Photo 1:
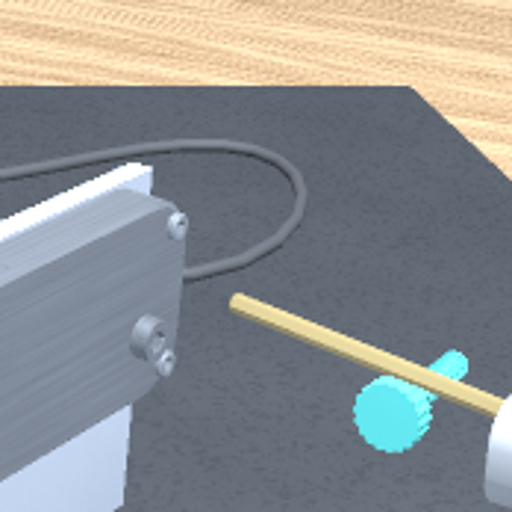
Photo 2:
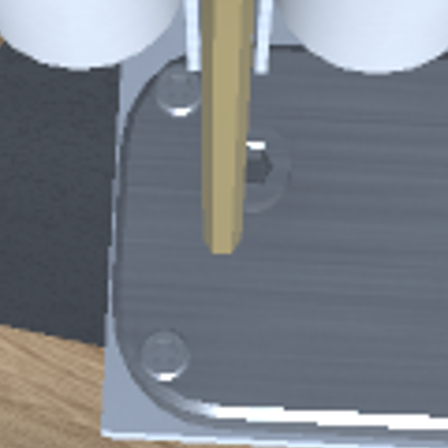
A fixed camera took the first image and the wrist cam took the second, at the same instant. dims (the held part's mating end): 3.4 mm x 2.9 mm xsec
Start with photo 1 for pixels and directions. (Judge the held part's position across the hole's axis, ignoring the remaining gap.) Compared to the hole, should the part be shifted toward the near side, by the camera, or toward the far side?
Toward the far side, 2.5 mm.
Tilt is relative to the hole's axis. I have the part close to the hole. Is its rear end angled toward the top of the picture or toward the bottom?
Bottom
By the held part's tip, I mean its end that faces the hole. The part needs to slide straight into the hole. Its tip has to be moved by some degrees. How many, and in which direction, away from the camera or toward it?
2 degrees, away from the camera.
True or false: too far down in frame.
False
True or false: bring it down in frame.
True
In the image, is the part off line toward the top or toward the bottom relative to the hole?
Toward the top
